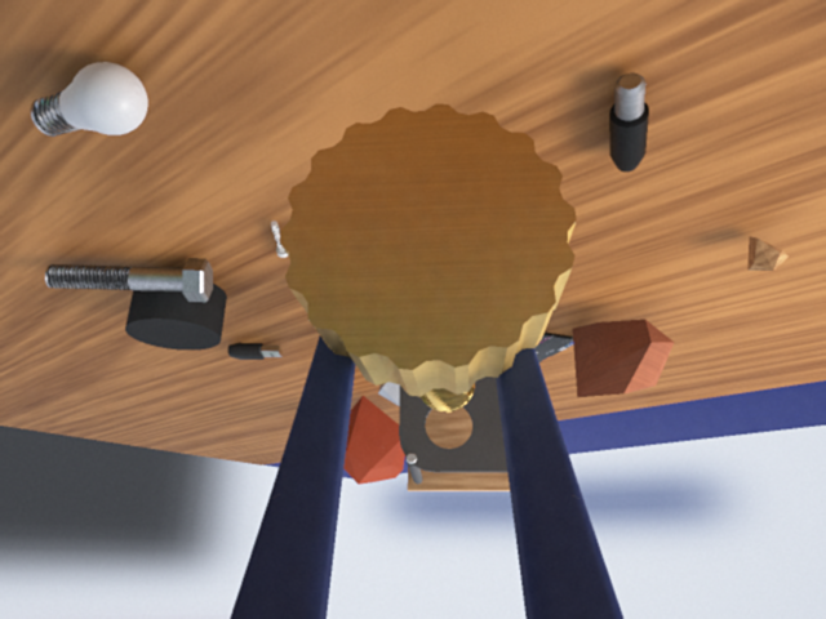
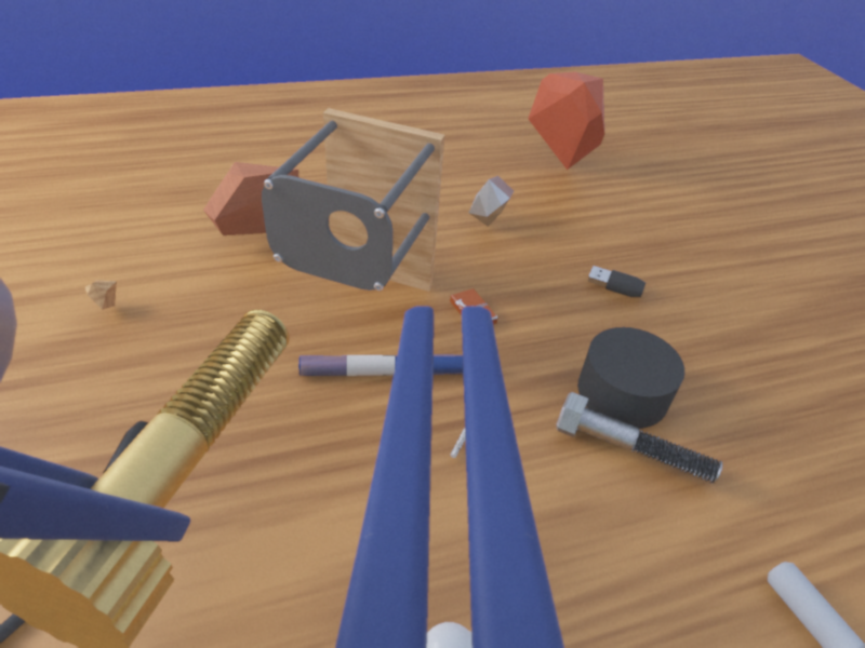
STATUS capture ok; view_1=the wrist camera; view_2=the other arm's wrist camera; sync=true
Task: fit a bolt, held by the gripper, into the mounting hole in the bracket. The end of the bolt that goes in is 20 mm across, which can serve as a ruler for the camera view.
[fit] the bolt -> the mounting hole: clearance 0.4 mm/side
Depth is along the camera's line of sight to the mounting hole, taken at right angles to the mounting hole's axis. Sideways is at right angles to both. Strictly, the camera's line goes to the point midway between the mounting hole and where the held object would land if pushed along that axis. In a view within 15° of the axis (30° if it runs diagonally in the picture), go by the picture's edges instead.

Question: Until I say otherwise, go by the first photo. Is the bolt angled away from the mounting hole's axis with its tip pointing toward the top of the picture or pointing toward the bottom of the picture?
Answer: up
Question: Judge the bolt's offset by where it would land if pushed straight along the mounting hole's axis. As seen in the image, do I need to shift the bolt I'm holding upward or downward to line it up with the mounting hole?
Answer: upward
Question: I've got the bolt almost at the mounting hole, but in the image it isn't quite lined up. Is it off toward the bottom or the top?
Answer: bottom
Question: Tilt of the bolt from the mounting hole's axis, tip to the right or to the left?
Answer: right
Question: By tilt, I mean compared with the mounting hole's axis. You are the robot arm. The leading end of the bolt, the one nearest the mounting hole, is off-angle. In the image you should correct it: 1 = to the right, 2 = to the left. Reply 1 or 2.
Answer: 2
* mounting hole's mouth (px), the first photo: [448, 424]
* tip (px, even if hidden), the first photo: [445, 382]
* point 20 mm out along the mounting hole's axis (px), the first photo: [449, 414]
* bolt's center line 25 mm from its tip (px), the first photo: [443, 363]
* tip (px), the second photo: [267, 329]
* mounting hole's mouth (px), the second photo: [346, 230]
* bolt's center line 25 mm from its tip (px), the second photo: [231, 372]
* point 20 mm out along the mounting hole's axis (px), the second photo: [327, 255]
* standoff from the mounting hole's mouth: 72.9 mm
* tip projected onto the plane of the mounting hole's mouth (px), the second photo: [349, 228]
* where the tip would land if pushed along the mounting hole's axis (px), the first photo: [445, 429]
